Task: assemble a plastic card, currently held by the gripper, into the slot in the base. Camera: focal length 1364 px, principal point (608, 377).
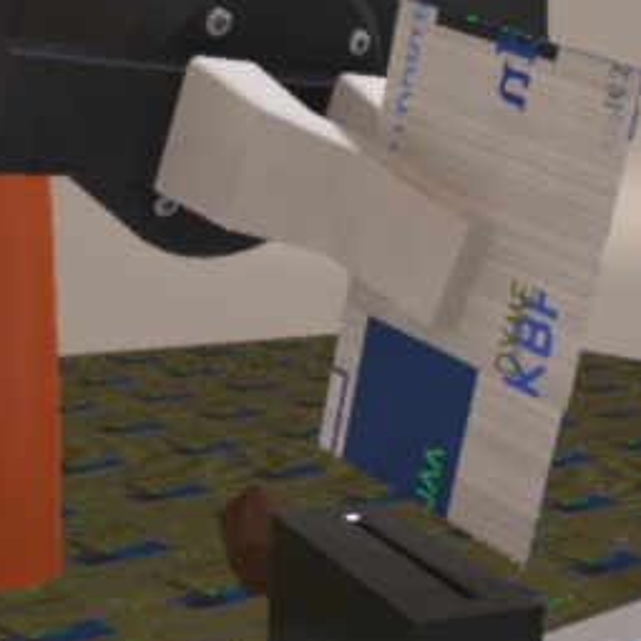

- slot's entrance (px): (408, 553)
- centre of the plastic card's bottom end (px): (417, 502)
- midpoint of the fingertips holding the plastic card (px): (478, 276)
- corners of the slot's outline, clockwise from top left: (349, 517), (358, 516), (478, 596), (468, 597)
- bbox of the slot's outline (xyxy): [349, 516, 478, 597]
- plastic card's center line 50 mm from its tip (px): (472, 241)
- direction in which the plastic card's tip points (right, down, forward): [-0.23, 0.93, 0.30]
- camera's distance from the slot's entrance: 25.6 cm
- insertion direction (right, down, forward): [-0.06, 0.99, 0.16]
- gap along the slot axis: 9.8 mm
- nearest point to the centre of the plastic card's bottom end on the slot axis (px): (410, 501)
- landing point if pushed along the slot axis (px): (415, 554)
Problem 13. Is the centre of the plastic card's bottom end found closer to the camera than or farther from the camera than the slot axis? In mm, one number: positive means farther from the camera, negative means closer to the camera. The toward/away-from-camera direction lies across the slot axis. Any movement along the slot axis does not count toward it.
-0.7
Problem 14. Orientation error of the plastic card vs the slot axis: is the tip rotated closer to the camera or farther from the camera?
farther
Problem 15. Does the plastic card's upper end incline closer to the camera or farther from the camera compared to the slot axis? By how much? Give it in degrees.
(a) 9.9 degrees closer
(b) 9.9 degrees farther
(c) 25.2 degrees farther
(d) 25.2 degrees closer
a
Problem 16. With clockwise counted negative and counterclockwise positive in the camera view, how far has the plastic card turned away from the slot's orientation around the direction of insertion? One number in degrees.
+21.9°
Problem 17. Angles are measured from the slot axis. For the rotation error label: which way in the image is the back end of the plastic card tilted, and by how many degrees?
Right, 8.9°
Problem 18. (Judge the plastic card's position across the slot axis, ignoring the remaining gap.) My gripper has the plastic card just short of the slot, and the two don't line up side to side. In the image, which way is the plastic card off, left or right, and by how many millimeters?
Right, 1.3 mm
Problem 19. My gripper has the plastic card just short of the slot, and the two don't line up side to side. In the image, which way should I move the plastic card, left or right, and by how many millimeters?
Left, 1.3 mm
